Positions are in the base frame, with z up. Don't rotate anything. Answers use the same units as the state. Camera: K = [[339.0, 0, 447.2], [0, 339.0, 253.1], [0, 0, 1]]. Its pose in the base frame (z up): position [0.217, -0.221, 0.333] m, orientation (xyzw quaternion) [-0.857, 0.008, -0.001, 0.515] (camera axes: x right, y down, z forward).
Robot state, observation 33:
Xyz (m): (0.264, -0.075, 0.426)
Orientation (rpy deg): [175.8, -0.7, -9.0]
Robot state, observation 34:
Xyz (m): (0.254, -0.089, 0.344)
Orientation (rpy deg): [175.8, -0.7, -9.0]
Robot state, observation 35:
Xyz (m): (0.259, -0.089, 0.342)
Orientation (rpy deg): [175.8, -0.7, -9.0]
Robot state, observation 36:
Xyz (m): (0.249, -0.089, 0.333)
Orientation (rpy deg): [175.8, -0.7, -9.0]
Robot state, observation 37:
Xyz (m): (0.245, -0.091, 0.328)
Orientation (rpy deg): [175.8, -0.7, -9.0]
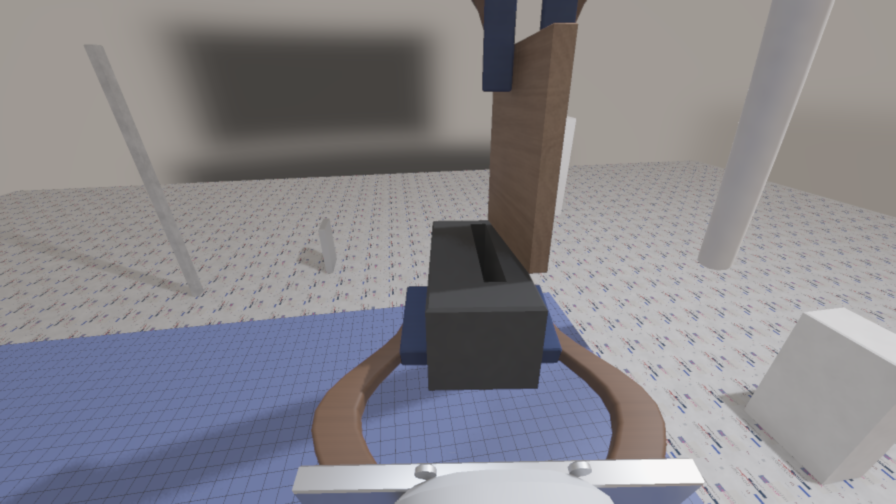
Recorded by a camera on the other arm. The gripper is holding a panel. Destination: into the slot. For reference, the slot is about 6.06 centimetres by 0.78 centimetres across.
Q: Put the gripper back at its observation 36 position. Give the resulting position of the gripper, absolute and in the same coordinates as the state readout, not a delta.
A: (0.249, -0.089, 0.333)

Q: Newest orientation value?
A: [175.8, -0.7, -9.0]

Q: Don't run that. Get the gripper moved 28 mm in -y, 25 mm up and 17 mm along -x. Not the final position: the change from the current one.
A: (-0.017, -0.028, 0.025)

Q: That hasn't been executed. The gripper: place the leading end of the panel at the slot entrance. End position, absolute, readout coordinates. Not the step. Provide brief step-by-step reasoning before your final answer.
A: Now at (0.245, -0.091, 0.328)
Move by (-0.011, 0.000, -0.002)
x: 0.245 - 0.011 = 0.234
y: -0.091 + 0.000 = -0.091
z: 0.328 - 0.002 = 0.326
So: (0.234, -0.091, 0.326)
